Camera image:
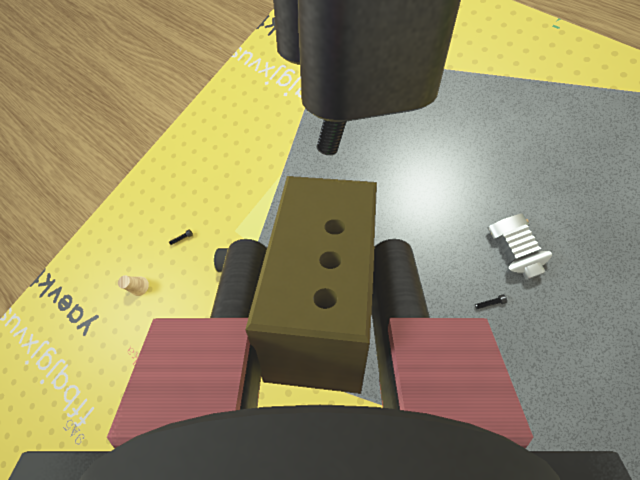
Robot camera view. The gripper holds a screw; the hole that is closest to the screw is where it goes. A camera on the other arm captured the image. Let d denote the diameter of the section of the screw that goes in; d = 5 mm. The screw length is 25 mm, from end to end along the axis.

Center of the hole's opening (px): (334, 226)
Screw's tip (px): (326, 149)
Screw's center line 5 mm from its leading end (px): (332, 130)
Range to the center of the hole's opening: 10.5 cm
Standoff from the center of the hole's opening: 2.36 cm
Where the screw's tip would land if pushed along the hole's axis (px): (327, 222)
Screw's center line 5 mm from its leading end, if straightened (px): (326, 129)
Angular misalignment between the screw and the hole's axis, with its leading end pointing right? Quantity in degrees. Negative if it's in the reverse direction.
-13.9
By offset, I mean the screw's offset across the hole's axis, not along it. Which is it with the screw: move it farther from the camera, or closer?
Move it closer to the camera, 1.7 mm.
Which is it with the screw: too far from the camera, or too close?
Too far from the camera, 1.7 mm.
